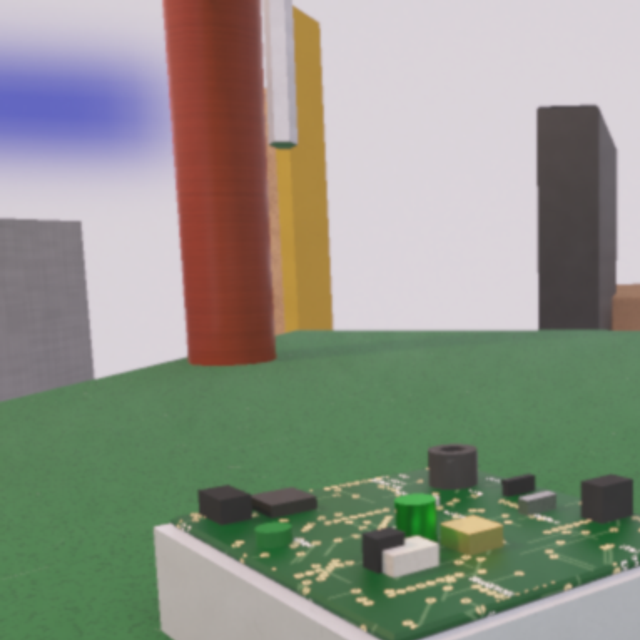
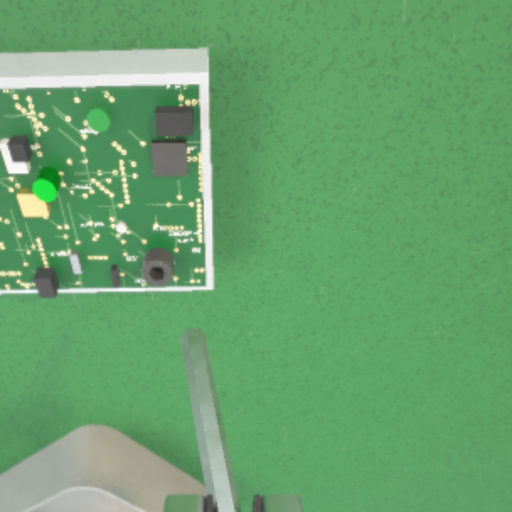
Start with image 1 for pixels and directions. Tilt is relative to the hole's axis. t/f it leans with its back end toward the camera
false
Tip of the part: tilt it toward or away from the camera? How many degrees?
Away, 10°
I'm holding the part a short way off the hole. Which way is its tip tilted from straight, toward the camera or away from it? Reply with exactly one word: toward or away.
toward
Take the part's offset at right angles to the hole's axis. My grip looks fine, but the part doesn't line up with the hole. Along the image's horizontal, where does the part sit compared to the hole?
To the left of it.
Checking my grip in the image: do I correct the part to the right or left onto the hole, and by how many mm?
Right, 34.0 mm
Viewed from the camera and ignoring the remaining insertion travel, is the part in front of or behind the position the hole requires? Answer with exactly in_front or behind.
in_front
